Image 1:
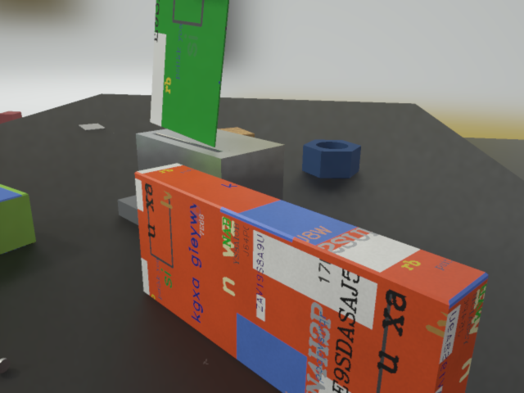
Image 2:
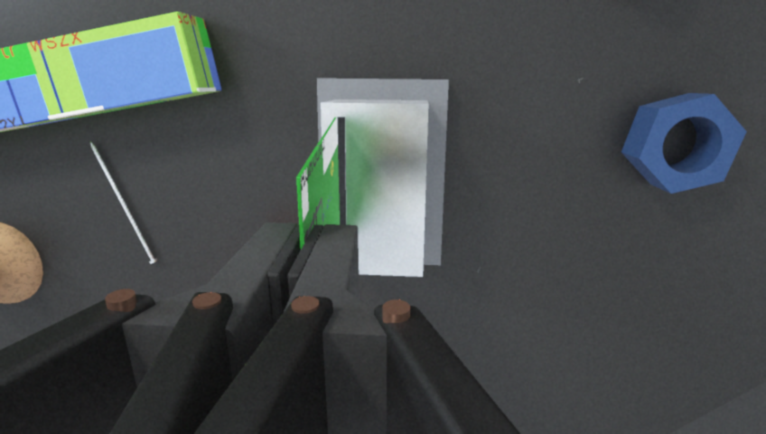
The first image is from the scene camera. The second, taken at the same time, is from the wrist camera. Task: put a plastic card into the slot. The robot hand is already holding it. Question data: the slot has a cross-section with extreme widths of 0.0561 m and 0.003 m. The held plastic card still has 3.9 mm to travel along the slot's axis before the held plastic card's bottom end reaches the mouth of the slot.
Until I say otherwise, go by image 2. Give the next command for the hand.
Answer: Swing the plastic card's tail end 4° left and 5° up in the image, pivoting on its leading end. Move the plastic card 0.11 cm right and 0.16 cm down in the image. Then slide it straight in.
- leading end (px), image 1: (180, 134)
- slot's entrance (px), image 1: (184, 141)
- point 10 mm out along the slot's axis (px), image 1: (183, 122)
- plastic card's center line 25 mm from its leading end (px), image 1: (184, 83)
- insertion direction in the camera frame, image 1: [-0.02, 0.94, 0.34]
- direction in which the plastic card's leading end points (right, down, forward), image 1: [-0.13, 0.93, 0.34]
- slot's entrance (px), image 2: (341, 187)
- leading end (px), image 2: (337, 185)
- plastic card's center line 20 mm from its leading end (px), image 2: (332, 200)
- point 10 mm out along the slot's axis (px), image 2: (337, 192)
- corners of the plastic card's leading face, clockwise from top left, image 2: (334, 120), (337, 120), (340, 244), (338, 244)
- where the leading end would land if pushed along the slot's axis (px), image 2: (339, 183)
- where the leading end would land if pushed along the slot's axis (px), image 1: (180, 141)
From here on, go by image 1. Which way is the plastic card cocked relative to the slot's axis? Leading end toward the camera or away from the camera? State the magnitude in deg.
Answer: 1° away
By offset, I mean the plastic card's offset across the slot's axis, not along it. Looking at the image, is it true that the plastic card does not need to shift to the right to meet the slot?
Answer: No
